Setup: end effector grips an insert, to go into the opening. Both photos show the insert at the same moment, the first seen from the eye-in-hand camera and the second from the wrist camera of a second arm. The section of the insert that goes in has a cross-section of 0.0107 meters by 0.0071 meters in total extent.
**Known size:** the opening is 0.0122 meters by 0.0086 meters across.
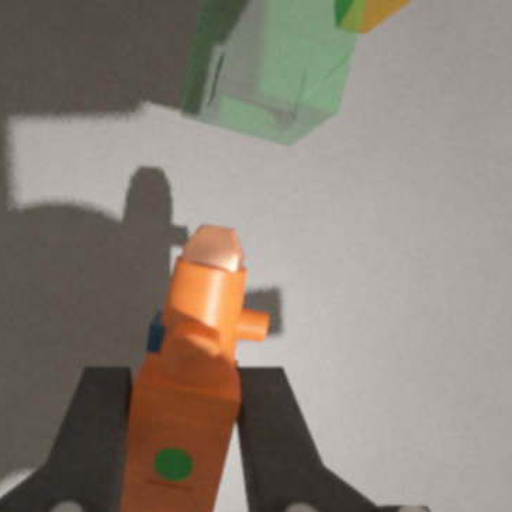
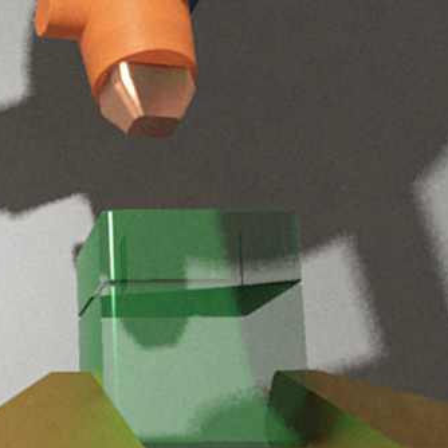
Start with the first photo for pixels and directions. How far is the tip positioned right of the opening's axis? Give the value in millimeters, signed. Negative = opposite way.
-1.0
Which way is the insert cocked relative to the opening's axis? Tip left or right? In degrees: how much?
Left, 2 degrees
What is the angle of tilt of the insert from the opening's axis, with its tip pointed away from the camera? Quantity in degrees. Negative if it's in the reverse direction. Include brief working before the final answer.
Tip at x=218, y=226
50 mm back along its center line: x=174, y=460
If it were straight, that would be at x=159, y=488
The difference has a component of 25.8 px away from the camera
At about 2.41 px/mm, that's 25.8 / 2.41 = 10.7 mm
Its tail end leans asin(10.7 / 50) = 12° that way, so its tip points toward the camera
Answer: -12
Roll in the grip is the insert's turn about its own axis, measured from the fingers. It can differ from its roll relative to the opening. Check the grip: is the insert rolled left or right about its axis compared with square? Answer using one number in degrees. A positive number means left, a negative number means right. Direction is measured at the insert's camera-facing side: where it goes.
6
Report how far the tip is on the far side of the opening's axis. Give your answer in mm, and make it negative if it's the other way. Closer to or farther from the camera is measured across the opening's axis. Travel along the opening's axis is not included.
6.7
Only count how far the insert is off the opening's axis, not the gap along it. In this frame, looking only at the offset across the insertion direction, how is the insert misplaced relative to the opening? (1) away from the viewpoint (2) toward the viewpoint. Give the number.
1
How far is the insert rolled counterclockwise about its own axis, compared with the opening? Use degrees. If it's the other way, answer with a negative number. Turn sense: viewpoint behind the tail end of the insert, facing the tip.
12
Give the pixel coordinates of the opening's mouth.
x=249, y=115
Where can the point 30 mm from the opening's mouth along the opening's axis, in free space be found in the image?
x=205, y=311
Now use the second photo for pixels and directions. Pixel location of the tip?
x=153, y=126
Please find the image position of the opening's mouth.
x=177, y=235
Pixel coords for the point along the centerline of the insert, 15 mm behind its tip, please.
x=133, y=28
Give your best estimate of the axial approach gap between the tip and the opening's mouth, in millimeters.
15.8 mm
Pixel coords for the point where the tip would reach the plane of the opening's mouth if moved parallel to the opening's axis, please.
x=158, y=254
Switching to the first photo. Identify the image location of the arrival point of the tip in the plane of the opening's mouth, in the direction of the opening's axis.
x=239, y=130
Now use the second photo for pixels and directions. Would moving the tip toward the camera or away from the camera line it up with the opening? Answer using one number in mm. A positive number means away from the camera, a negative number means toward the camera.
-6.4
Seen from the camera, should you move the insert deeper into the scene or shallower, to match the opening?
Shallower
